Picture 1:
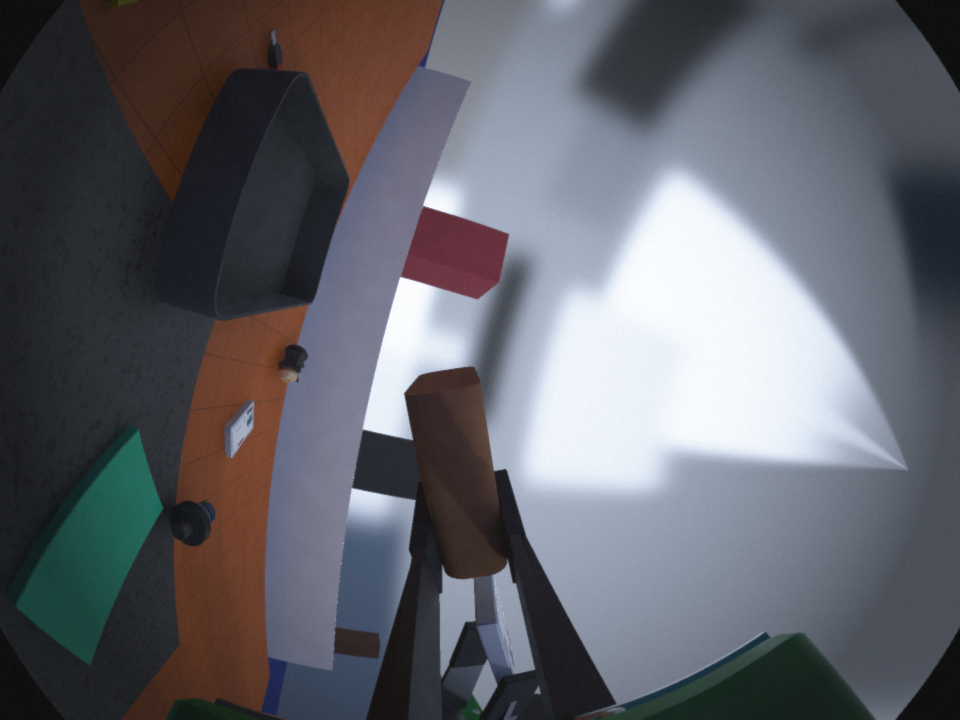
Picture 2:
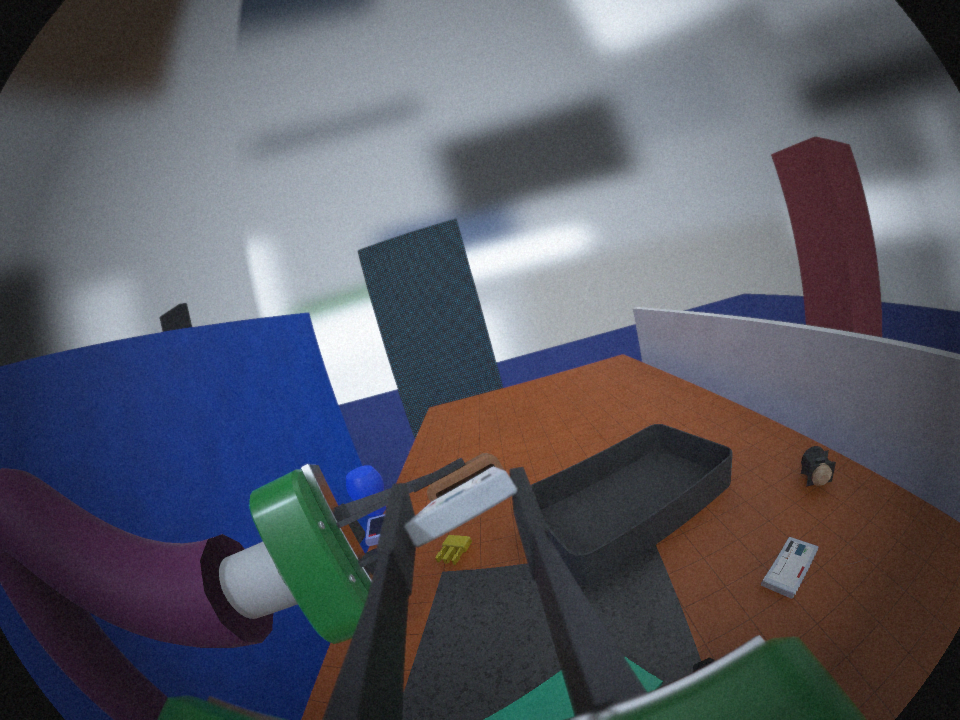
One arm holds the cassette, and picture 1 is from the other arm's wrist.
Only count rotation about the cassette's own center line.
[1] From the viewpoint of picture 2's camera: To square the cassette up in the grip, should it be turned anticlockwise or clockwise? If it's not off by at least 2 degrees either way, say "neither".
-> clockwise

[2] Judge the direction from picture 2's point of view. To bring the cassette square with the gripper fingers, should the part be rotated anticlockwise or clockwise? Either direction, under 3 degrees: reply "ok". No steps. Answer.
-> clockwise

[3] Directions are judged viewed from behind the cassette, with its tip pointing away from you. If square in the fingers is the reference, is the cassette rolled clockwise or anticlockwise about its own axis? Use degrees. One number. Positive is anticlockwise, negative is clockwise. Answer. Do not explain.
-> 22

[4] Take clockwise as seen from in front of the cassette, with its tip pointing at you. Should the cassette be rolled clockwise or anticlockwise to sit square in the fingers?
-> anticlockwise
